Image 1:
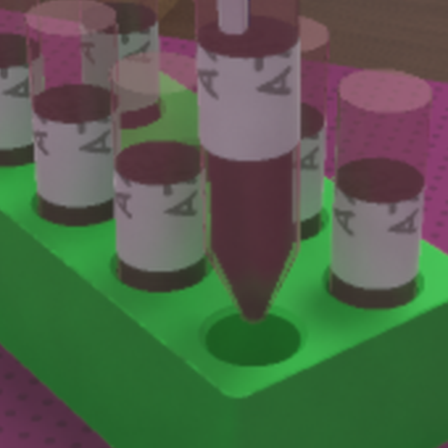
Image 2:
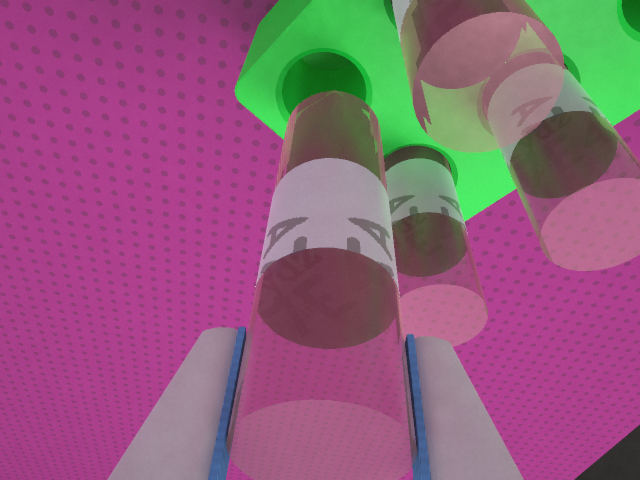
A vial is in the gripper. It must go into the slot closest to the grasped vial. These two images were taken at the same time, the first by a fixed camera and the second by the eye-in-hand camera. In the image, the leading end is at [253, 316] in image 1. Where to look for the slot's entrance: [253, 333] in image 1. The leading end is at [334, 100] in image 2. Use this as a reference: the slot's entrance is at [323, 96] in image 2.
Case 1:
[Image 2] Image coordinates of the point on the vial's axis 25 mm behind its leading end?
[333, 137]
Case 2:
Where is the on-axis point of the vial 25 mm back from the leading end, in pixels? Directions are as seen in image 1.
[252, 245]
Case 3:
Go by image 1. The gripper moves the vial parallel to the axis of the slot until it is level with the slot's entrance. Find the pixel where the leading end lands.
[253, 326]
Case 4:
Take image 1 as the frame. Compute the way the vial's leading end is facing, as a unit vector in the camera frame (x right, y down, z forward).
[-0.04, 0.86, 0.51]
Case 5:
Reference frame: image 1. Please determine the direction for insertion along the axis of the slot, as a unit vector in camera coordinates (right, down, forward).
[-0.07, 0.85, 0.52]
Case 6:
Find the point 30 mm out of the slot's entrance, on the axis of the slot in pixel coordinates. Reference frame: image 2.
[320, 143]
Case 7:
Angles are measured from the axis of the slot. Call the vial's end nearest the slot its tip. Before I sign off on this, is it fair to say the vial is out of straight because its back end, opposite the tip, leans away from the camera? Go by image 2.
No
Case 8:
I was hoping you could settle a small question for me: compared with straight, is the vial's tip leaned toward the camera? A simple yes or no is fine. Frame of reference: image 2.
No
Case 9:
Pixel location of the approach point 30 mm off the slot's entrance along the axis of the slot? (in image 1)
[254, 248]
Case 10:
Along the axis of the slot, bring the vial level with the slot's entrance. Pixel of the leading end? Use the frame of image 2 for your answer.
[334, 95]
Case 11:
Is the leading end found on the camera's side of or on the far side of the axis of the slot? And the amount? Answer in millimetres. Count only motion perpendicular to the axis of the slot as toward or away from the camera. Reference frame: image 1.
3.6 mm to the far side
